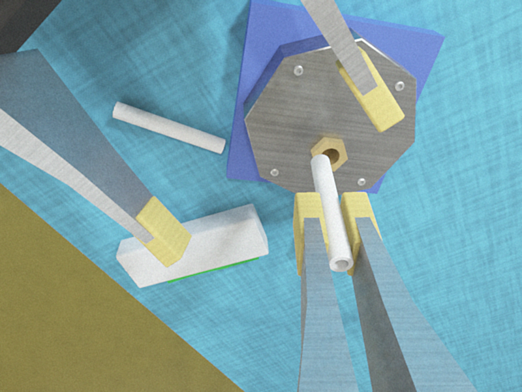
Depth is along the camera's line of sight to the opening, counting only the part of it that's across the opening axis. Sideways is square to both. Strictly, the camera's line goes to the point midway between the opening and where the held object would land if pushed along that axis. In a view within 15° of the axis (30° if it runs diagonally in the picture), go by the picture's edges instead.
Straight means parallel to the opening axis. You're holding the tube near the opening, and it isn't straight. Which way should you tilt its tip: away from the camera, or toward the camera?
away
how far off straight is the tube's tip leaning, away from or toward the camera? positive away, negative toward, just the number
-2°
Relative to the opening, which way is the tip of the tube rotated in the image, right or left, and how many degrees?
Right, 5 degrees
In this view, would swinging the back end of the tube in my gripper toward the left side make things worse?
Yes
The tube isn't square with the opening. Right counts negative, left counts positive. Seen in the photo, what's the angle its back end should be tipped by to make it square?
-5°
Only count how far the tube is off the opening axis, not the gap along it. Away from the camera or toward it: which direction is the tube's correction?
Away from the camera.
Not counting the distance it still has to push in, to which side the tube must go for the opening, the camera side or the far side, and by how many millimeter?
To the far side, 7.1 mm.
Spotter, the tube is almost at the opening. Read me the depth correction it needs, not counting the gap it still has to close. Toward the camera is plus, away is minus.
-7.1 mm
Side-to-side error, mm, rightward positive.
-5.2 mm
